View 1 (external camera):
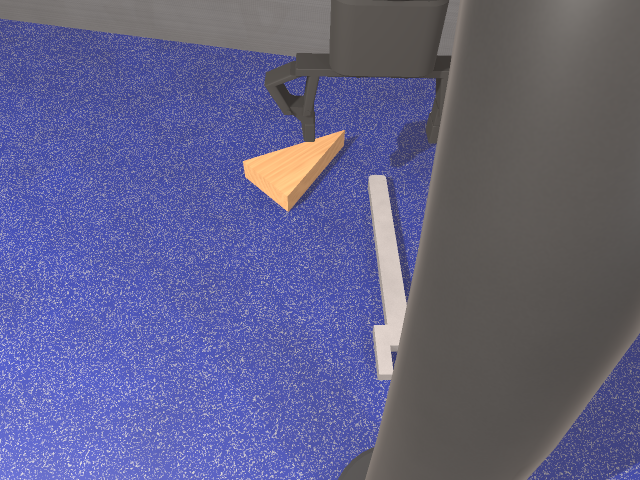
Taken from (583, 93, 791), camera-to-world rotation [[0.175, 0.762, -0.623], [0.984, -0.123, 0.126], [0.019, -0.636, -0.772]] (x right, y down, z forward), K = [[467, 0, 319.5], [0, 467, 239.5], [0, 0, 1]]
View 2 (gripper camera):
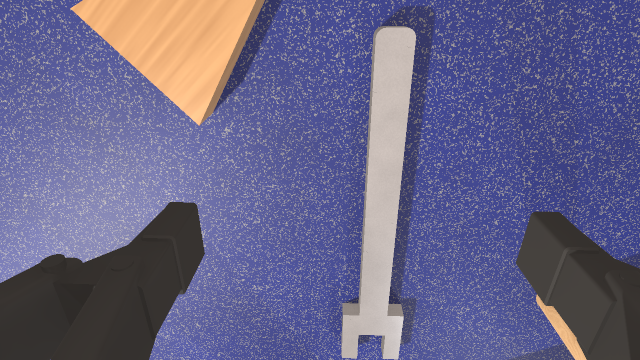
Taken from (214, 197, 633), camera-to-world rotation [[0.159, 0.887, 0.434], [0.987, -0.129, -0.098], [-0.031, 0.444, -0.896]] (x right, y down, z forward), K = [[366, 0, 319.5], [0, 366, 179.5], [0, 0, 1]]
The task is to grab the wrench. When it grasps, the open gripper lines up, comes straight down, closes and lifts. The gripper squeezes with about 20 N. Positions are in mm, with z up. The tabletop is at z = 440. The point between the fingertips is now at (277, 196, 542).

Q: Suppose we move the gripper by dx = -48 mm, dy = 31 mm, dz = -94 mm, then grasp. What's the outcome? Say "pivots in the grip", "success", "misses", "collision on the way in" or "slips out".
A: pivots in the grip
